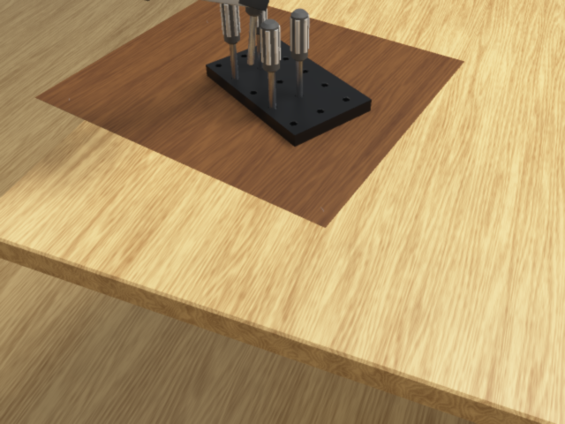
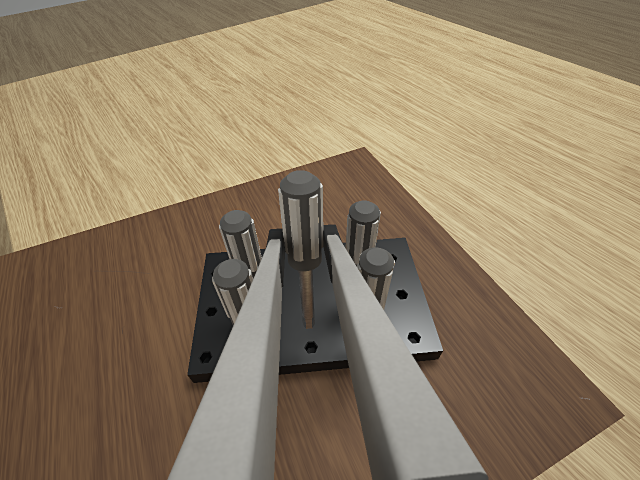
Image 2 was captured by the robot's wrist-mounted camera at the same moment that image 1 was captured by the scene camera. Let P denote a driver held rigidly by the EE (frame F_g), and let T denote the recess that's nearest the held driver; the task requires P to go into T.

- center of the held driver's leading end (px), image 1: (250, 63)
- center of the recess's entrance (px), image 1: (253, 92)
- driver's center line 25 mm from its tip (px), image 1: (252, 39)
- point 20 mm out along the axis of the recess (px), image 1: (252, 75)
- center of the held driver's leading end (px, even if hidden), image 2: (308, 324)
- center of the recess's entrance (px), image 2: (311, 347)
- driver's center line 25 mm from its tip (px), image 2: (307, 296)
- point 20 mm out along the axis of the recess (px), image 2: (310, 332)
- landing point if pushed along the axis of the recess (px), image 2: (311, 348)
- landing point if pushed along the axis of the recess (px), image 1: (252, 92)
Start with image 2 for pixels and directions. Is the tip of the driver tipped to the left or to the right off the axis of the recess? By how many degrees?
1 deg left
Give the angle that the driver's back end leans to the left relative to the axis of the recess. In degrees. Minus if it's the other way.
-1
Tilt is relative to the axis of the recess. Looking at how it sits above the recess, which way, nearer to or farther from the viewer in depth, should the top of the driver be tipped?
Toward the viewer
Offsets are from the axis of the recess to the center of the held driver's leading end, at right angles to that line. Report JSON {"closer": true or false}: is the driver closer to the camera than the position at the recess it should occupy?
{"closer": true}
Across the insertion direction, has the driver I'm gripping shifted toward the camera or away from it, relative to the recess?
It has shifted toward the camera.
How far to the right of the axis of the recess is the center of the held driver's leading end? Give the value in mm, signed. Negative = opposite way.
0
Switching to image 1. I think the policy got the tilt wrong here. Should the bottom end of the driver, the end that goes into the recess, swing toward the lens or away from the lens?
away
